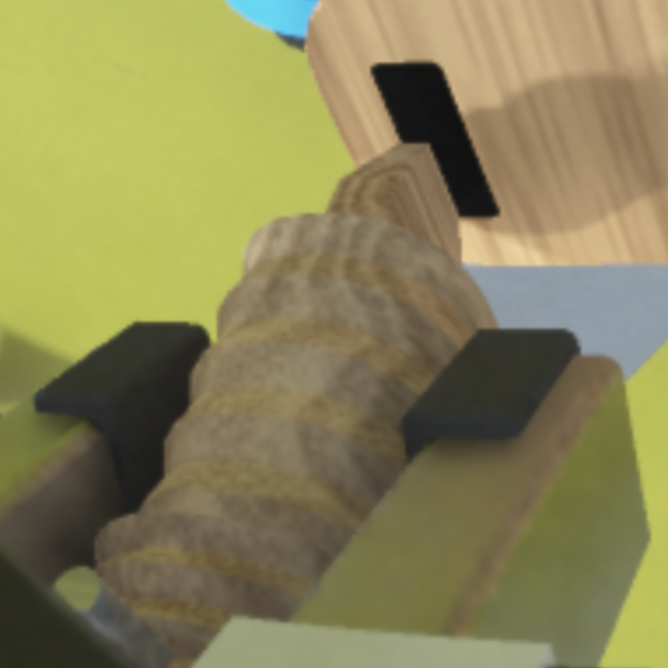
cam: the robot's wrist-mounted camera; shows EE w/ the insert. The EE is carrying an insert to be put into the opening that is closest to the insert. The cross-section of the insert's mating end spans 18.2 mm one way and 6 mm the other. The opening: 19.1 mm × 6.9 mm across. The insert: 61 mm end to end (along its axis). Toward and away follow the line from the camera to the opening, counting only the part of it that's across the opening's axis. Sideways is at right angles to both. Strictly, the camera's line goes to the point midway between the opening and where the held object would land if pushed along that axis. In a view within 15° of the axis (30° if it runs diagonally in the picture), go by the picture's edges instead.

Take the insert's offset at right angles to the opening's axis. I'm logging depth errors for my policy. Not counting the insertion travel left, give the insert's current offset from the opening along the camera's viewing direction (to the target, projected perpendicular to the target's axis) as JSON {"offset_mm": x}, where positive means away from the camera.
{"offset_mm": 4.1}
